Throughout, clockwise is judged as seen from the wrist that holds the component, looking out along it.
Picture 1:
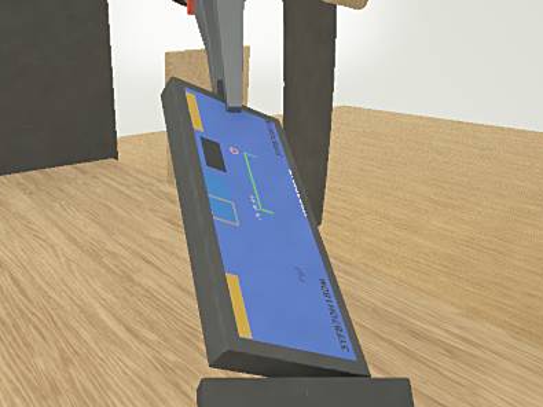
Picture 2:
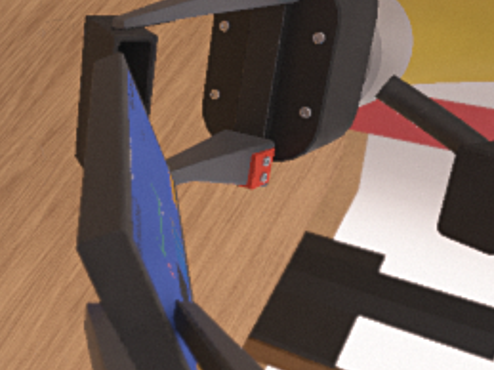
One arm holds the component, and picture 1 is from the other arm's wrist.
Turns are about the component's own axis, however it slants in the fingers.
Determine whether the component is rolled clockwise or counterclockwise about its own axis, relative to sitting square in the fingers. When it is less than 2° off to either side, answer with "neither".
Counterclockwise

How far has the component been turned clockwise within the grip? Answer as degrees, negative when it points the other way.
-27
